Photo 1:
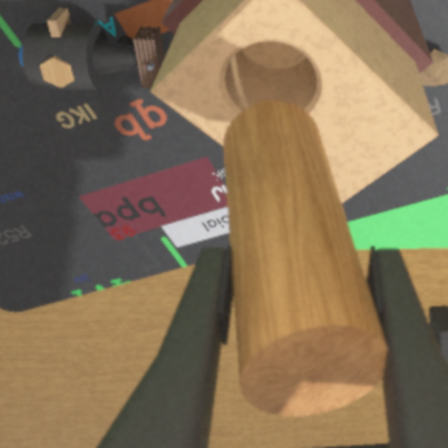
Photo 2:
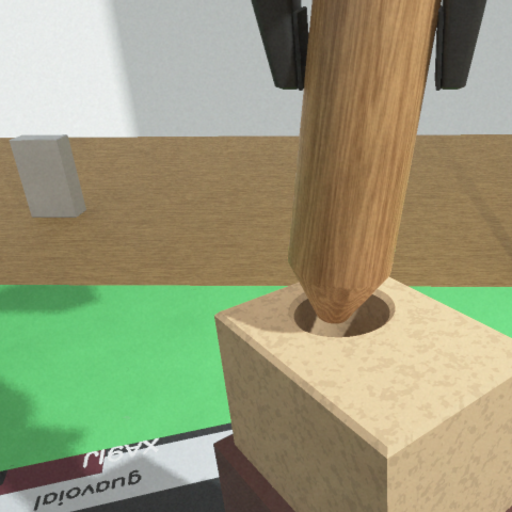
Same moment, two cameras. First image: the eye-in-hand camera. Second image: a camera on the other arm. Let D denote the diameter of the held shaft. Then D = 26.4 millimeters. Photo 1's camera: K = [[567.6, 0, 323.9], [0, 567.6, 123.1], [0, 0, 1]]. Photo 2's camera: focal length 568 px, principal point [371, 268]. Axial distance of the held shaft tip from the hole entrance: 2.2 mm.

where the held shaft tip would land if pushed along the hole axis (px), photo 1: [266, 107]
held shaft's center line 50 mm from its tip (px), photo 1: [289, 231]
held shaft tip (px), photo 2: [332, 315]
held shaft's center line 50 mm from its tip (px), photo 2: [358, 128]
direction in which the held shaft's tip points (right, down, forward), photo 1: [-0.19, -0.56, 0.81]
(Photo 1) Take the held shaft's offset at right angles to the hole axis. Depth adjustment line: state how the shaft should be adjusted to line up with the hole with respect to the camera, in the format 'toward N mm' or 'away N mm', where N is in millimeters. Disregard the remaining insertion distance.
toward 7.9 mm
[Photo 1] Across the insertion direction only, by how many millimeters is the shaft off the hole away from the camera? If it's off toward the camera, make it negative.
+7.9 mm
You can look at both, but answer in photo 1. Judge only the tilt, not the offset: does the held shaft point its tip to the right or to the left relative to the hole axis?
left
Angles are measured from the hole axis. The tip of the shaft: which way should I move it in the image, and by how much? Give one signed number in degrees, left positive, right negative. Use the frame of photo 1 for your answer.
-9°
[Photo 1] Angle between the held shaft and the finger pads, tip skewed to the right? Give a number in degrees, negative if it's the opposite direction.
-9
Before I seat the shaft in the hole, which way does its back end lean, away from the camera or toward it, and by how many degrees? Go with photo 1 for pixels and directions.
Toward the camera, by 2 degrees.
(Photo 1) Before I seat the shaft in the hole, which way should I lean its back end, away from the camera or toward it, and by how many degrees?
Away from the camera, by 2 degrees.
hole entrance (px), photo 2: [341, 308]
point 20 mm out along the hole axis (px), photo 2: [339, 242]
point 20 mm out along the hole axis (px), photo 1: [266, 124]
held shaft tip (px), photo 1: [266, 111]
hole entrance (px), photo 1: [270, 85]
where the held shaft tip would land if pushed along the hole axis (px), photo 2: [332, 322]
